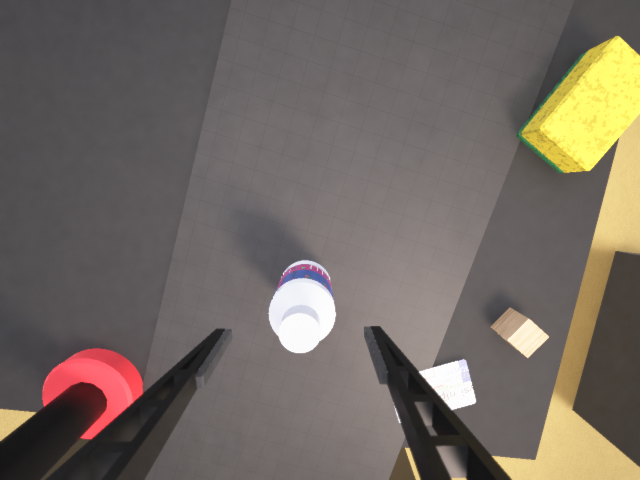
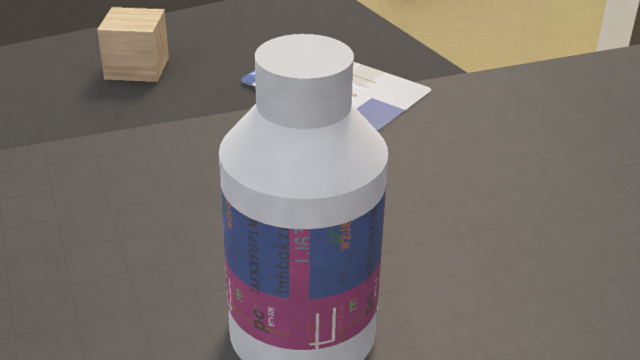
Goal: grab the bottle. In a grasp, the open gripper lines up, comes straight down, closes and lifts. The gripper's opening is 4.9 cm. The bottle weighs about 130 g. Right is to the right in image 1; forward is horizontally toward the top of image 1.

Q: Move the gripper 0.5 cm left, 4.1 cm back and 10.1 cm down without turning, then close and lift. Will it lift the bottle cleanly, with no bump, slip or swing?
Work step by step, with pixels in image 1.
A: Open fingertips: (266, 322) and (334, 321)
Their height above the table: 8.7 cm
Way in: clear.
The fingers overlap it by 1.9 cm from their tips.
Width at the pads: 2.9 cm
Once gripped, the pads press on it about 20° from head-on.
Weight: about 130 g
Center of mass: (303, 300), 0.1 cm horizontally from the middle of where it's gripped
The pads can hold that.
Answer: Yes.
